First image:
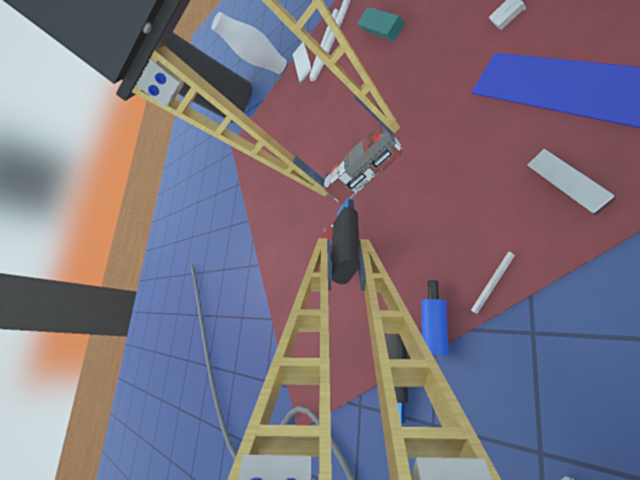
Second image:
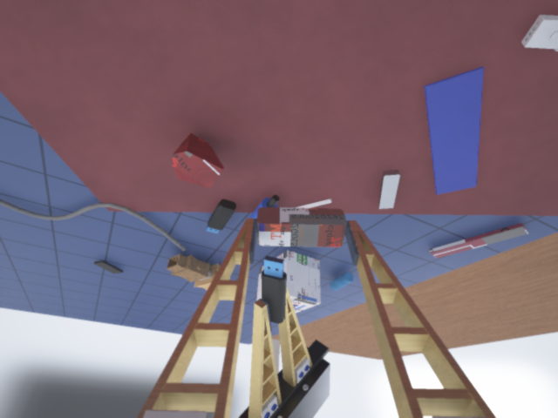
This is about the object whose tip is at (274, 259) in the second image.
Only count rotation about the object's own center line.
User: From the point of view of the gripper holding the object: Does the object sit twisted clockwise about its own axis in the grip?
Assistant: Yes
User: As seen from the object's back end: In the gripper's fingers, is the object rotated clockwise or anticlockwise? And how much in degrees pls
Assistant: Clockwise, 25°
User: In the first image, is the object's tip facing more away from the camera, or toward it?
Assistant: Away
